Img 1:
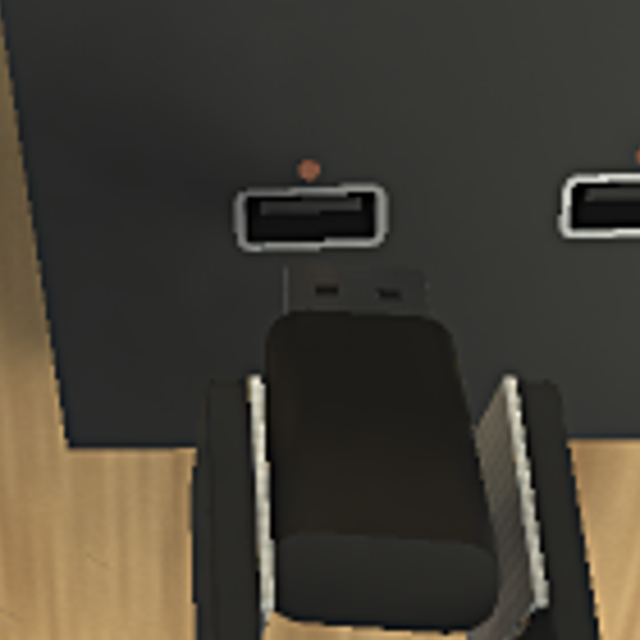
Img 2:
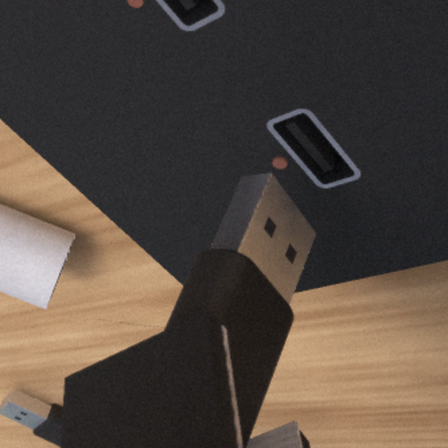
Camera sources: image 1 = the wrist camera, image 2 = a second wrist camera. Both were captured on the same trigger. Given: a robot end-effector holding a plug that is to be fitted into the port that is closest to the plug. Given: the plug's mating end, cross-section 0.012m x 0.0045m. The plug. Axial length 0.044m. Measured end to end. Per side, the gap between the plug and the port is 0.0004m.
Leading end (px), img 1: (352, 287)
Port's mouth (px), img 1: (310, 218)
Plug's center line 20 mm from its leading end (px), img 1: (363, 398)
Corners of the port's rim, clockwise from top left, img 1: (242, 197), (377, 191), (377, 238), (245, 243)
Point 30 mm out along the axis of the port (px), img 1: (315, 410)
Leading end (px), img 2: (279, 204)
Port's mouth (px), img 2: (314, 150)
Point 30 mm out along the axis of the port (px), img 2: (266, 340)
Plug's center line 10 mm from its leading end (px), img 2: (253, 270)
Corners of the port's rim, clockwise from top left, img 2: (270, 124), (304, 111), (356, 174), (323, 185)
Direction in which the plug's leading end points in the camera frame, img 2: [0.40, -0.83, 0.39]
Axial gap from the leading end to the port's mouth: 12.3 mm
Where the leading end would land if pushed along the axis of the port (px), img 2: (299, 132)
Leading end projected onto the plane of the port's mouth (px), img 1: (348, 216)
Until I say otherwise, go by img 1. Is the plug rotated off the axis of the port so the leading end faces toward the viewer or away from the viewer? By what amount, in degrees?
7.8° away
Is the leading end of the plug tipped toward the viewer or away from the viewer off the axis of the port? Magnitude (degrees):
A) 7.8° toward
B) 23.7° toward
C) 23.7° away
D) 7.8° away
D
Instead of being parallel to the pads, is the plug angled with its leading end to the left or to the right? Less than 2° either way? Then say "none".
Right
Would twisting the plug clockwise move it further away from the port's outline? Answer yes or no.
Yes
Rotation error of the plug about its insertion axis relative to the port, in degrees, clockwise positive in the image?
+6.1
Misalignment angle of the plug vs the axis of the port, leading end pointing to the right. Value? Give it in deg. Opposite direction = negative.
-0.5
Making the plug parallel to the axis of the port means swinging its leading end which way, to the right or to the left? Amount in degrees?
0.5° right
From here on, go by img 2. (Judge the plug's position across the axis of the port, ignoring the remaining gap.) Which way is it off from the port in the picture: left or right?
Left
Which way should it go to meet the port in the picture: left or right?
Right
